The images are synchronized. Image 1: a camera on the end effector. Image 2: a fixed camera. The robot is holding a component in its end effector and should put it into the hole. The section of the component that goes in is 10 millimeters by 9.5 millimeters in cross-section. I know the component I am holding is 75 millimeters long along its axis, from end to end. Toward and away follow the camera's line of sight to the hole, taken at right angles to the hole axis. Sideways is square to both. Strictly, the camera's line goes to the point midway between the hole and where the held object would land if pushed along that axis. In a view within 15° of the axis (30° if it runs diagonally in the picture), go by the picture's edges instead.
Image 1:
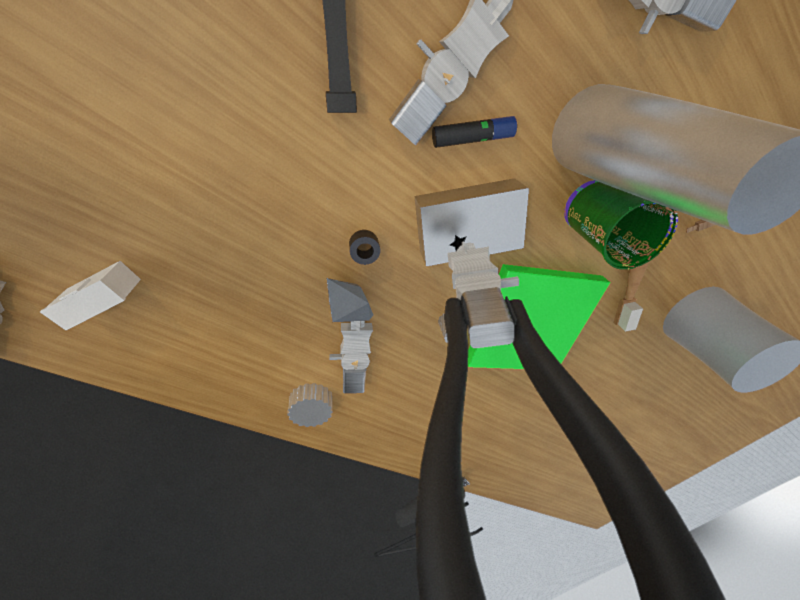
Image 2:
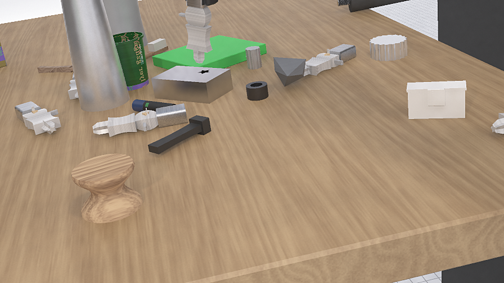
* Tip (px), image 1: (465, 245)
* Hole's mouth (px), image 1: (458, 243)
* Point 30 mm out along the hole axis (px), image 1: (475, 268)
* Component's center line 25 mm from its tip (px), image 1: (472, 269)
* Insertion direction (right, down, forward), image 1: [-0.15, -0.57, 0.81]
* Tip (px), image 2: (199, 62)
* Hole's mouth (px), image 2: (204, 71)
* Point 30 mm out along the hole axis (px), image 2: (198, 39)
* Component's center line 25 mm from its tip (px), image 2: (198, 35)
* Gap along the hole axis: 9.5 mm
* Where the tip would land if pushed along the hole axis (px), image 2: (201, 72)
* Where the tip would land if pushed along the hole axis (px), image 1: (460, 238)

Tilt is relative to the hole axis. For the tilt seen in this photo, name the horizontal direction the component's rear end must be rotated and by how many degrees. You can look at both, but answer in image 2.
Left, 7°

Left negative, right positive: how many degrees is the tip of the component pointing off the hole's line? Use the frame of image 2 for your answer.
-7°

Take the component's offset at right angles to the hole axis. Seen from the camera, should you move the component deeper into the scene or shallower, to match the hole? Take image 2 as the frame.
Deeper

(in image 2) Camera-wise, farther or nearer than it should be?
Nearer

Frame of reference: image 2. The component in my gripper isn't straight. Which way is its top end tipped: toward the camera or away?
Toward the camera.

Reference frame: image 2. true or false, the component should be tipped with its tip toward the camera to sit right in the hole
true

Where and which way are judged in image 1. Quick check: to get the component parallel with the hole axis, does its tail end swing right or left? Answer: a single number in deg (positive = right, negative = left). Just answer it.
8

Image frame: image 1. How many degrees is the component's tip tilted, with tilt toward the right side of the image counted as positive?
8°
